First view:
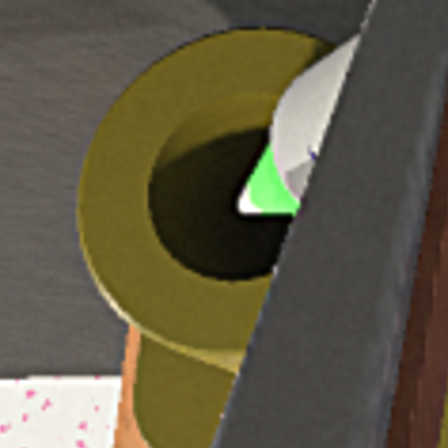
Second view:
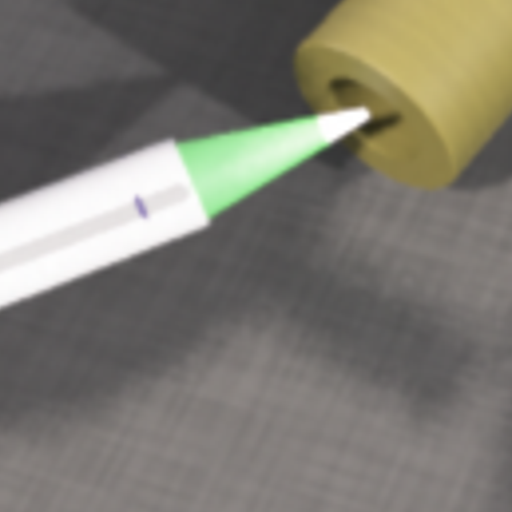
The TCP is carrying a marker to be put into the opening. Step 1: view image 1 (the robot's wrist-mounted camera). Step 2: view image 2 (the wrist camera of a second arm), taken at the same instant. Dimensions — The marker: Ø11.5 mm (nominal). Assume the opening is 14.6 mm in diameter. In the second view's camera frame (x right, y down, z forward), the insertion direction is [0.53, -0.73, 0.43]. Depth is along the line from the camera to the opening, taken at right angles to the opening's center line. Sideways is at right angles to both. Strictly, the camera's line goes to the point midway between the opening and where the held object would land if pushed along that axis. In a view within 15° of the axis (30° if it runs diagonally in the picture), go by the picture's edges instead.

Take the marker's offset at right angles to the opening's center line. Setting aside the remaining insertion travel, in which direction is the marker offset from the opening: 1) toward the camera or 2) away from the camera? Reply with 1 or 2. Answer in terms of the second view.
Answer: 1
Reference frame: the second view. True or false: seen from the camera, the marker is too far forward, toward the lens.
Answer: True
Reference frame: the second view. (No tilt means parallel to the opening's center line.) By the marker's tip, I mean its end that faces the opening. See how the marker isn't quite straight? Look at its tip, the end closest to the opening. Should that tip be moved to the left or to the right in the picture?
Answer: Left
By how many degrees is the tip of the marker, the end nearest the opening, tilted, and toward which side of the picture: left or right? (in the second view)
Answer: 26° to the right
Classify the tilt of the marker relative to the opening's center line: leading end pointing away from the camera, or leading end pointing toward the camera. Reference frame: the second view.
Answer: toward
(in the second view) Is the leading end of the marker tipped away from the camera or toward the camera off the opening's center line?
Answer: toward
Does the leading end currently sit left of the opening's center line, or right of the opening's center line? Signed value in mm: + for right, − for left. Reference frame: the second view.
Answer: -1.2
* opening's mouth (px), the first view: [243, 185]
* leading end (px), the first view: [246, 204]
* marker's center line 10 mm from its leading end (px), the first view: [289, 179]
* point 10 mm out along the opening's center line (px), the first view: [206, 159]
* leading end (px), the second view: [365, 113]
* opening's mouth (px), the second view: [372, 119]
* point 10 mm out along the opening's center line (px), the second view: [324, 174]
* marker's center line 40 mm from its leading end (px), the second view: [61, 231]
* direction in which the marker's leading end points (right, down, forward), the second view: [0.90, -0.39, 0.19]
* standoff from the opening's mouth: 0.5 mm
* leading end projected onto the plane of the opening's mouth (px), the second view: [368, 111]
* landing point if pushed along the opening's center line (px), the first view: [247, 205]
